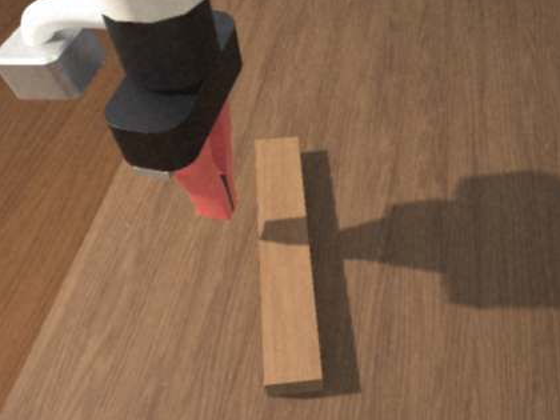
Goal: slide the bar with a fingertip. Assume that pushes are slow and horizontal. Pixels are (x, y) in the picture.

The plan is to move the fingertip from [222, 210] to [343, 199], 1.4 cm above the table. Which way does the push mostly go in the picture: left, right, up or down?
right

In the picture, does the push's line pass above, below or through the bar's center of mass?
Above it

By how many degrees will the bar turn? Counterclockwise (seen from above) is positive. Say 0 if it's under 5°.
-38
